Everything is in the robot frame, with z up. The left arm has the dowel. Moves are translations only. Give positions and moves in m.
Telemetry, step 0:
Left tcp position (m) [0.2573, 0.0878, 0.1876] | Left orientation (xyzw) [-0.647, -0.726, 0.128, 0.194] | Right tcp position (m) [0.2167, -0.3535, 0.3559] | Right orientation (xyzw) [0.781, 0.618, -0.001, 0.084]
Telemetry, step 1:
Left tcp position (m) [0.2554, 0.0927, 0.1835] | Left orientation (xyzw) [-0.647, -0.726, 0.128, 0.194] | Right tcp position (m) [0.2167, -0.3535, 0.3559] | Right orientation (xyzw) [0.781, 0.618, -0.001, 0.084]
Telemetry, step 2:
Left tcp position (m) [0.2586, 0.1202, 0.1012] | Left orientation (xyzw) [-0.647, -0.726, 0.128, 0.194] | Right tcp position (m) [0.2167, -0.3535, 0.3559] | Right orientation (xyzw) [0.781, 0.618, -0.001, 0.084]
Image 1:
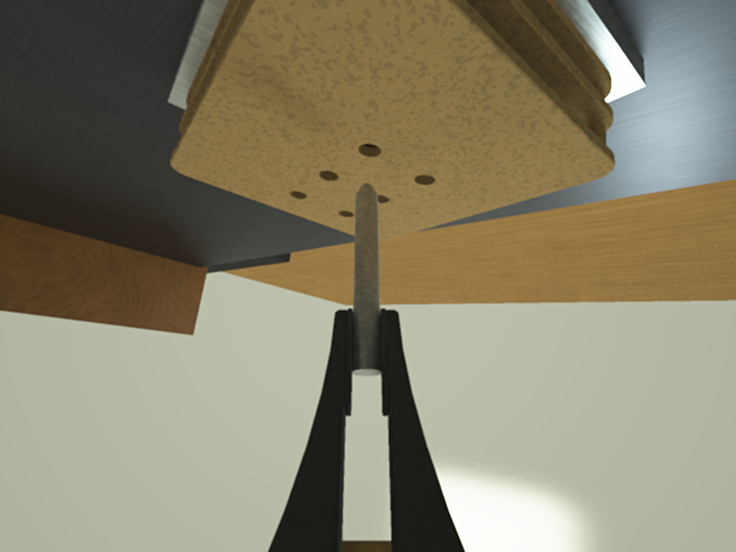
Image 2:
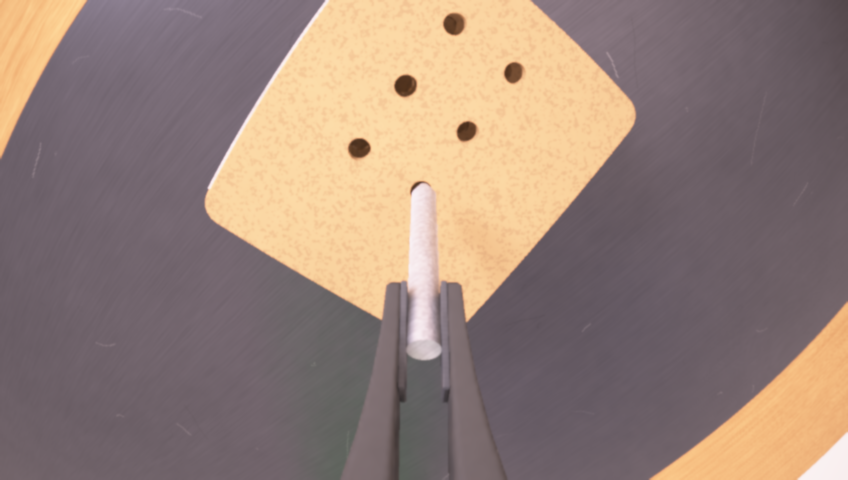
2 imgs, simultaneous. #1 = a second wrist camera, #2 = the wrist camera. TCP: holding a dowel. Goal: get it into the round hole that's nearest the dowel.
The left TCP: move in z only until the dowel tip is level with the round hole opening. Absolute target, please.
[0.2586, 0.1202, 0.0900]

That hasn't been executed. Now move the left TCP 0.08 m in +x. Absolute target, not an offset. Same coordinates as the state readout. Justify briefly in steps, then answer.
Now at [0.2586, 0.1202, 0.1012]
Move by [0.0800, 0.0000, 0.0000]
x: 0.2586 + 0.0800 = 0.3386
y: 0.1202 + 0.0000 = 0.1202
z: 0.1012 + 0.0000 = 0.1012
=> [0.3386, 0.1202, 0.1012]
